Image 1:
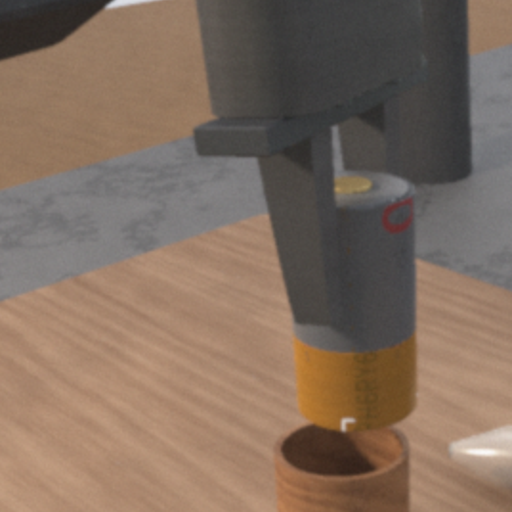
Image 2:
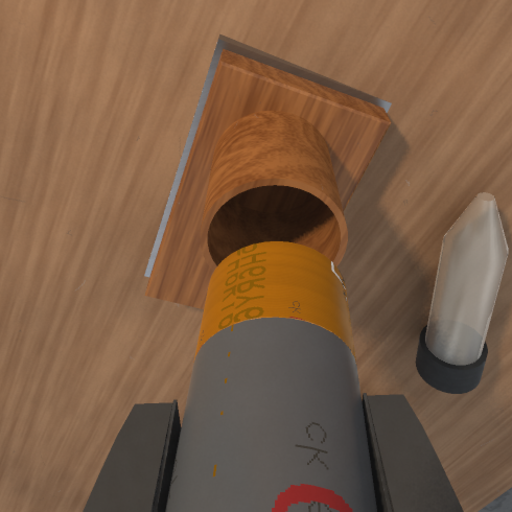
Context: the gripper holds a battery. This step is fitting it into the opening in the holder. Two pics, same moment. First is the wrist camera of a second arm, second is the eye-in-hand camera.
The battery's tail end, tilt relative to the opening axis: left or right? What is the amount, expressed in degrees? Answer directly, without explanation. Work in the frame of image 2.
2° left
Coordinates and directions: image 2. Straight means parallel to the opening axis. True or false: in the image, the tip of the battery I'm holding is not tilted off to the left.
True
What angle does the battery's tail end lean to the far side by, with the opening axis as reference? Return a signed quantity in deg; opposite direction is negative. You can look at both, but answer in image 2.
0
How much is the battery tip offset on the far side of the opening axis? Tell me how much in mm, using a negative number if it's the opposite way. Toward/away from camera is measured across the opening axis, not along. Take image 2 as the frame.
4.9
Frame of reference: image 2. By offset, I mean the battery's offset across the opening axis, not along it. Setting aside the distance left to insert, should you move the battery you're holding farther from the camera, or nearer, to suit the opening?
Nearer
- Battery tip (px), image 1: (358, 402)
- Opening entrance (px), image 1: (342, 446)
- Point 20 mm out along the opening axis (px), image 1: (340, 382)
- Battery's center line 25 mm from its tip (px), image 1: (354, 319)
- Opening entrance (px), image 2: (274, 241)
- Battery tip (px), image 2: (277, 294)
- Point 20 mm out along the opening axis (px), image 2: (276, 296)
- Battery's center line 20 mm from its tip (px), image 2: (275, 362)
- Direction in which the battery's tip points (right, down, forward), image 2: [-0.01, -0.54, 0.84]
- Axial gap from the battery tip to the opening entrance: 14.4 mm
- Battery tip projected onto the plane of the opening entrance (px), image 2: (275, 256)
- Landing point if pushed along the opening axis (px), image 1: (359, 448)
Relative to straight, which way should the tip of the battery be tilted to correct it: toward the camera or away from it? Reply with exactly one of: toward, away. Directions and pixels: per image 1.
toward
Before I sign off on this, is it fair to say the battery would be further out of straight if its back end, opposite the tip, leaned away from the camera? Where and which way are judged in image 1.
No
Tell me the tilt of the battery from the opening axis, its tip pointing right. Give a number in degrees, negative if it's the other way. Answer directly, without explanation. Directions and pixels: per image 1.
1
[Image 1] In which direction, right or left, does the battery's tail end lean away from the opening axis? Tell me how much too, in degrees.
1° left
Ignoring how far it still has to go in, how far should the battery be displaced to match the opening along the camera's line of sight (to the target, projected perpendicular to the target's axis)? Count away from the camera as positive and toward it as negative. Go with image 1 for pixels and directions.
+1.5 mm
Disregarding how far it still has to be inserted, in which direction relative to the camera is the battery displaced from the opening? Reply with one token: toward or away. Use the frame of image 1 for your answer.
toward
